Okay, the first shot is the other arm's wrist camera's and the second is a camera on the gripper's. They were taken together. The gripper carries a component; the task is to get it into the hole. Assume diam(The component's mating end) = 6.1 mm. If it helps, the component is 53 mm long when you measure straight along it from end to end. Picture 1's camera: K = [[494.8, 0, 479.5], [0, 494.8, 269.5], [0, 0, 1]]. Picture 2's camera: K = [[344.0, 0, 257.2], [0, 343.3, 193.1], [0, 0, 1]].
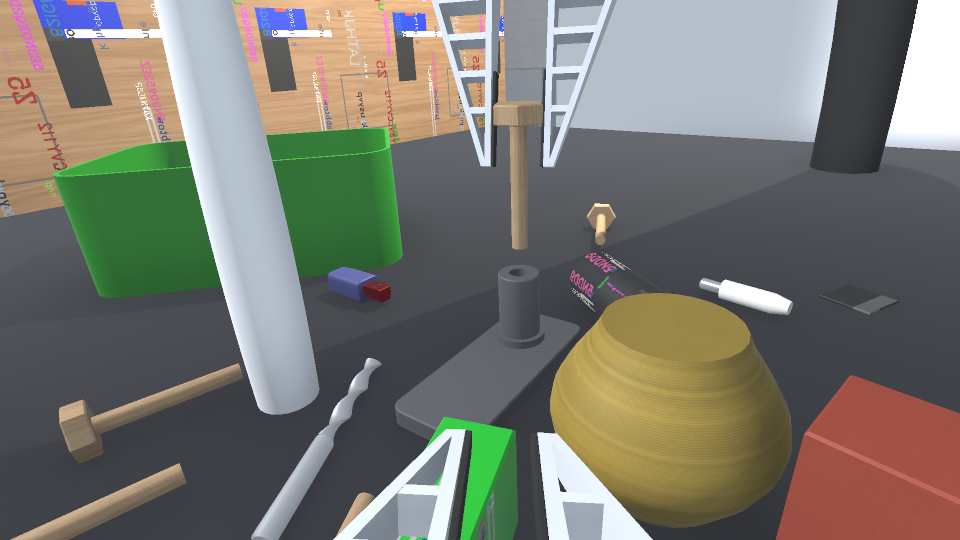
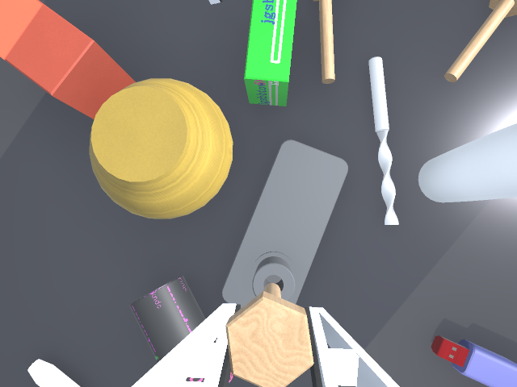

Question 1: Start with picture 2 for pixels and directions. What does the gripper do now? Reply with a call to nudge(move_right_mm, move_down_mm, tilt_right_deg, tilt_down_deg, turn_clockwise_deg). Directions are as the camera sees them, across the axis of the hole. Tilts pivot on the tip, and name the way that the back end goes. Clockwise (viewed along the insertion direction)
nudge(0.5, -0.4, 0, 0, 0)
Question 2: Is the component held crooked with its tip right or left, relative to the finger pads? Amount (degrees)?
0°
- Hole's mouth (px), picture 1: x=518, y=272
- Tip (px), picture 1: x=519, y=246
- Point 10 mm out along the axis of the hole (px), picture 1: x=518, y=248
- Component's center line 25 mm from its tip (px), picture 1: x=519, y=182
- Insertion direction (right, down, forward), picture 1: [0.05, 0.92, 0.39]
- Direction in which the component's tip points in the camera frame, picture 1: [0.04, 0.92, 0.39]
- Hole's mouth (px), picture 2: x=273, y=284
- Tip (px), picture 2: x=272, y=291
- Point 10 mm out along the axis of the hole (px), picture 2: x=273, y=290
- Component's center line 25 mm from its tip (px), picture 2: x=271, y=309
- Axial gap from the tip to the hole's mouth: 10.6 mm
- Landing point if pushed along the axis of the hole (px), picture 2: x=272, y=286
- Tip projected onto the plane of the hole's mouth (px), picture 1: x=520, y=272
